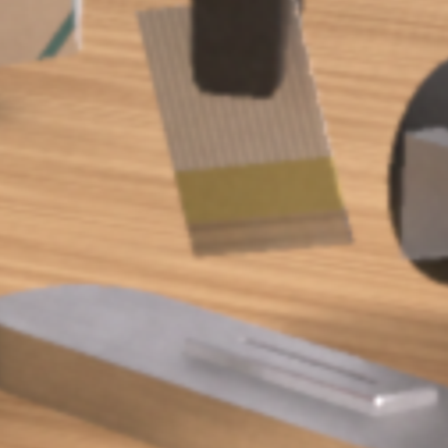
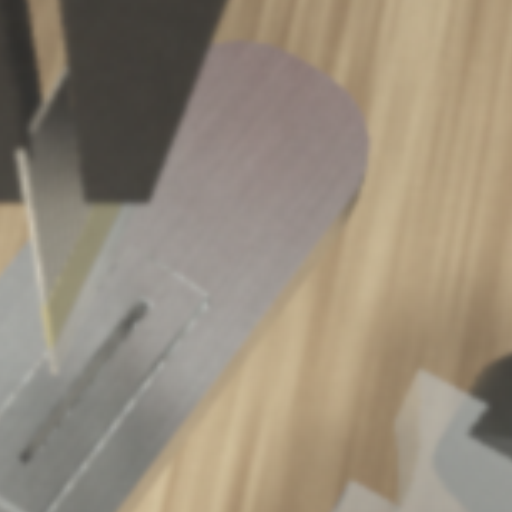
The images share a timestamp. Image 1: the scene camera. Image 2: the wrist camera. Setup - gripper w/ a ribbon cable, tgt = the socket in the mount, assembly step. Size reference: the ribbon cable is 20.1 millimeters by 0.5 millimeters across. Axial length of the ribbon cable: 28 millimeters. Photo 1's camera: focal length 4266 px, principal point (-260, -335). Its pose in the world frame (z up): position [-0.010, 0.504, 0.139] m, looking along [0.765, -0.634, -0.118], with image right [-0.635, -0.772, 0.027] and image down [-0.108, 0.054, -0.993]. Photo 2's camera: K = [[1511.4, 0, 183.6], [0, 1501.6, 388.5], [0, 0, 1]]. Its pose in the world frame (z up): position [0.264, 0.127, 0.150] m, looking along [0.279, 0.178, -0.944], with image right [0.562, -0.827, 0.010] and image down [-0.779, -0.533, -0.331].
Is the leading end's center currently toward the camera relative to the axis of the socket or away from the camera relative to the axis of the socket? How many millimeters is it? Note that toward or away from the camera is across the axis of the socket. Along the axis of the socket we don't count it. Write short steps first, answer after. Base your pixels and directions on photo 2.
Photo 2: leading end at (94, 290), socket at (84, 379)
Photo 1: leading end at (272, 250), socket at (308, 360)
Let g be the gap along the axis, d the offset away from photo 2's camera, and s the offset to the right in photo 2
s ≈ 2.0 mm
In photo 2 it looks 8.1 mm out along the axis: 0.34 g + 0.94 d - 0.02 s = 8.1
In photo 1 it looks 11.7 mm out along the axis: 0.96 g + 0.27 s = 11.7
Solving: g = 11.6 mm, d = 4.5 mm
So: away, 4.5 mm
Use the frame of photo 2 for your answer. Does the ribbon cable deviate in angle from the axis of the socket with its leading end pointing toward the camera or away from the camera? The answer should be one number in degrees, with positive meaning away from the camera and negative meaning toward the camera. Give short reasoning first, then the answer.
Leading end at (94, 290)
10 mm back along its center line: (86, 219)
If it were straight, that would be at (88, 245)
The difference has a component of 27.9 px away from the camera
At about 10.41 px/mm, that's 27.9 / 10.41 = 2.7 mm
Its top leans asin(2.7 / 10) = 16° that way, so its leading end points toward the camera
So: -16
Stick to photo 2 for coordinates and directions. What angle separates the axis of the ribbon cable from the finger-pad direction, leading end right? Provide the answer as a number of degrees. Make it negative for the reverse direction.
2
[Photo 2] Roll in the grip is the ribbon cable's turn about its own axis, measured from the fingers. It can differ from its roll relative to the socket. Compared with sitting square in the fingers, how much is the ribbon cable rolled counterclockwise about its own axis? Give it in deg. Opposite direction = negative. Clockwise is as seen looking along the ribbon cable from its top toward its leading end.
-19
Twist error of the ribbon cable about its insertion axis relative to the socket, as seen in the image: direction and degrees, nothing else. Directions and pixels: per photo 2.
counterclockwise 16°
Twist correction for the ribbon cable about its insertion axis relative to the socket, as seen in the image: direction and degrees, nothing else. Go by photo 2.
clockwise 16°
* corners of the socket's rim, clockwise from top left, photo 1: (238, 339), (245, 338), (381, 381), (374, 383)
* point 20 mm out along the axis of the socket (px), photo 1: (316, 182)
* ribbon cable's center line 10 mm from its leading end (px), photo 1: (252, 163)
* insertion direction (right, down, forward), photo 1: [-0.03, 0.99, 0.12]
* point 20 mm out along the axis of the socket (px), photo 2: (72, 302)
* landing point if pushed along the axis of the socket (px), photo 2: (99, 335)
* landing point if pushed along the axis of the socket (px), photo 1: (268, 352)
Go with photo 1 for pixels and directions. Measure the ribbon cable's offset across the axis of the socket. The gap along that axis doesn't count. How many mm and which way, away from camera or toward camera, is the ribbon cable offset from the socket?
2.0 mm away from the camera.
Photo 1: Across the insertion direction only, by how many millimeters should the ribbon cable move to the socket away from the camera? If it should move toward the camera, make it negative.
-2.0 mm
